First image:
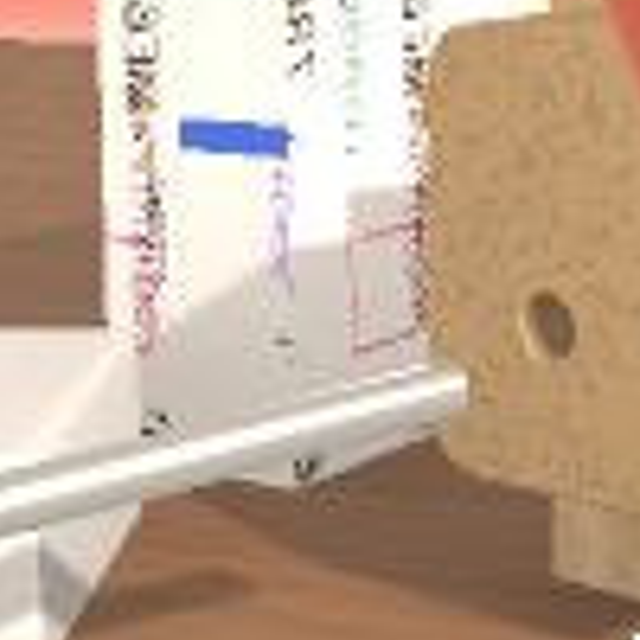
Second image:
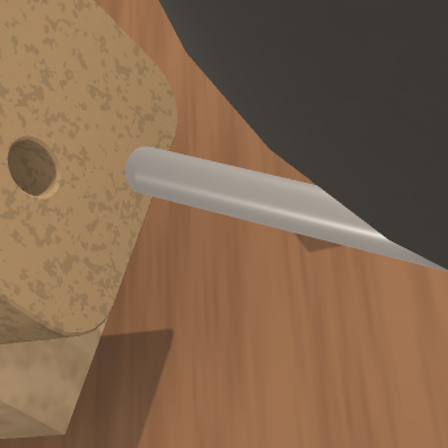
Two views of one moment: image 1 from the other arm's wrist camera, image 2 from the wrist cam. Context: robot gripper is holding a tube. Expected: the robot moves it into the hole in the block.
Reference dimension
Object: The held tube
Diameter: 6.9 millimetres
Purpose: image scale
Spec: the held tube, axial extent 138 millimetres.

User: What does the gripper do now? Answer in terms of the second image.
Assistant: Tilt the tube's tail end 16.5° up in the image and 9.2° farther from the camera, pivoting on its leading end. Shift the tube 3.0 mm up in the image and 2.9 mm closer to the camera. Then push it straight in.
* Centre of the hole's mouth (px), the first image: (546, 327)
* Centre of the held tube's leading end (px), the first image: (453, 387)
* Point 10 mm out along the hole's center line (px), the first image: (492, 342)
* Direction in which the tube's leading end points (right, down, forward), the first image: [0.87, -0.15, 0.47]
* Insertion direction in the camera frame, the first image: [0.68, -0.07, 0.73]
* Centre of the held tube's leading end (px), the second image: (145, 170)
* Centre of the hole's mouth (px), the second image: (35, 167)
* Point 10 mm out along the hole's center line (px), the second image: (87, 158)
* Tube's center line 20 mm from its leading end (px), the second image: (250, 195)
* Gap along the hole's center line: 16.8 mm
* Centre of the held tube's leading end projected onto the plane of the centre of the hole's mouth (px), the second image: (57, 185)
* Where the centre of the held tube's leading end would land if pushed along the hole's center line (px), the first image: (547, 361)
